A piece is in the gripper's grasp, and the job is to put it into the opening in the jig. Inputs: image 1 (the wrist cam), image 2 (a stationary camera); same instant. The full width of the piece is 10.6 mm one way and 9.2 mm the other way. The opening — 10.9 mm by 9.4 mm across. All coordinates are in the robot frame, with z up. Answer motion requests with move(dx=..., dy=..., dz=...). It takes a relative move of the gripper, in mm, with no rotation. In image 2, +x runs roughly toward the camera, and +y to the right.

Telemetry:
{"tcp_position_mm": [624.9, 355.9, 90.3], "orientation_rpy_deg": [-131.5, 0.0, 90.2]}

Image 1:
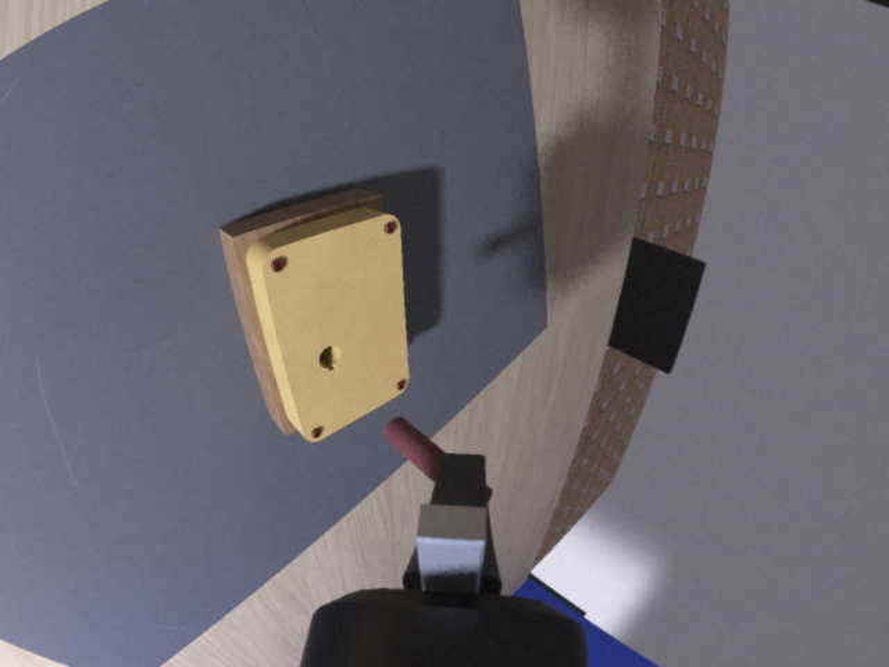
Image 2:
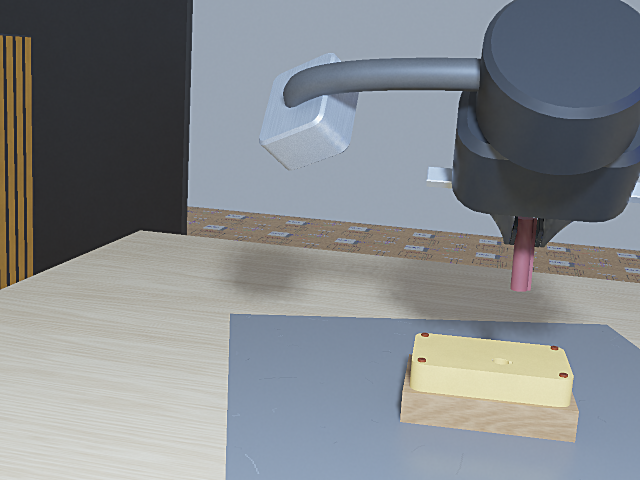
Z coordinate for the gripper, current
90.3
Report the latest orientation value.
[-131.5, 0.0, 90.2]
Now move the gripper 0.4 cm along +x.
move(dx=4.0, dy=0.0, dz=0.0)
